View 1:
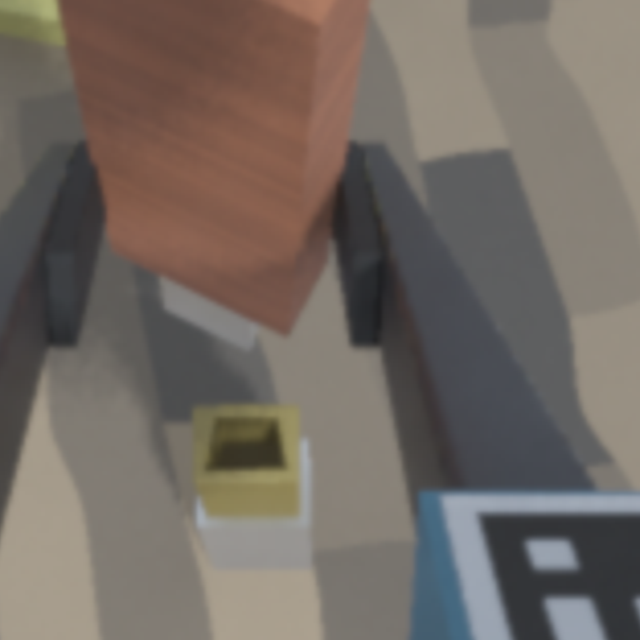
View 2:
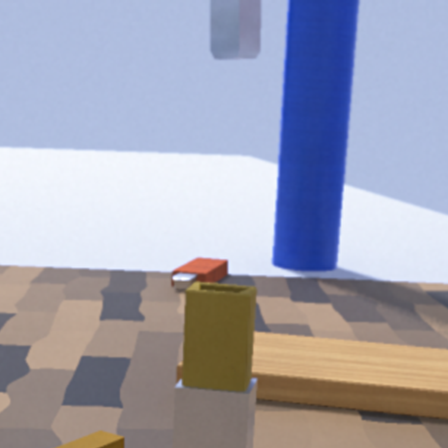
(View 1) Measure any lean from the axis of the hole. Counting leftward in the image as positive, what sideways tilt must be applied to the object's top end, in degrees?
3°

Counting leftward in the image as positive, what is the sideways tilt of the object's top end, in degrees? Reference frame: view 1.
-3°

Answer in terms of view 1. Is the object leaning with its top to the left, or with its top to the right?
Top to the right

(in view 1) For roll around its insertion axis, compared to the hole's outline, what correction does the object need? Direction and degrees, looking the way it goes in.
Counterclockwise 28°
